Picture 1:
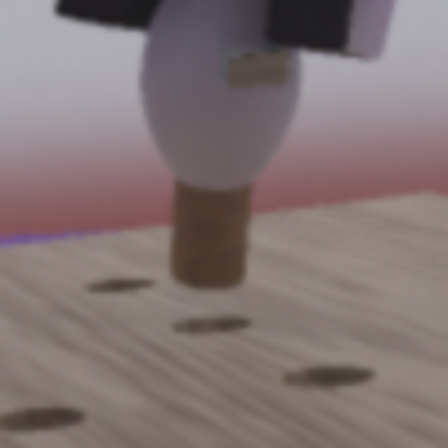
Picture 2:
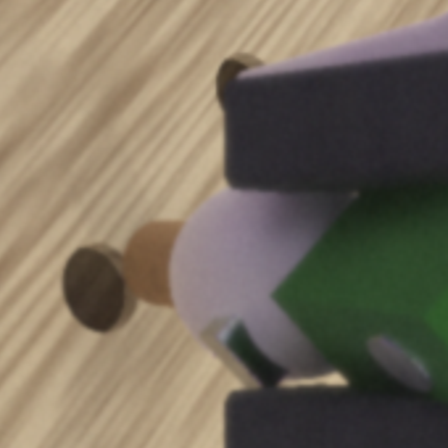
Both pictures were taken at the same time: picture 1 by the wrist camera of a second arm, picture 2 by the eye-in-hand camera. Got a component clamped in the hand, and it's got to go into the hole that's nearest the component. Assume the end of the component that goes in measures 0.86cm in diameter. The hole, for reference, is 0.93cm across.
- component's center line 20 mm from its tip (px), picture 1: [218, 111]
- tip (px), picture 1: [207, 275]
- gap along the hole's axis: 5 mm
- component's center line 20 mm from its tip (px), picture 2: [258, 274]
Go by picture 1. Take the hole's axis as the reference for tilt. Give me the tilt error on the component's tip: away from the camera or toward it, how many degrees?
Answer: Away from the camera, 16°
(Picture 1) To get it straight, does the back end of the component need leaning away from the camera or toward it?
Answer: Away from the camera
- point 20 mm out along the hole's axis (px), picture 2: [225, 251]
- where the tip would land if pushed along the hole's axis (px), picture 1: [210, 317]
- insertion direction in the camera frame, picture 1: [0.09, 0.99, 0.10]
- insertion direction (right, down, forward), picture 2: [-0.52, 0.16, 0.84]
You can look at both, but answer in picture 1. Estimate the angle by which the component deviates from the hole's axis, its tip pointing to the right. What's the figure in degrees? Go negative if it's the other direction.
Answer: -7
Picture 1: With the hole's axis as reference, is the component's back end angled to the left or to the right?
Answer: right
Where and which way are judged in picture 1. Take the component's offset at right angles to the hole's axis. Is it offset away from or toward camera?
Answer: Away
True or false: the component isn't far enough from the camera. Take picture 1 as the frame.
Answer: False
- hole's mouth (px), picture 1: [210, 325]
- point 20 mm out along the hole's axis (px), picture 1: [196, 147]
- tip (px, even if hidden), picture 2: [160, 262]
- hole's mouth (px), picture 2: [100, 287]
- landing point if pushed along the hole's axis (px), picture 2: [131, 271]
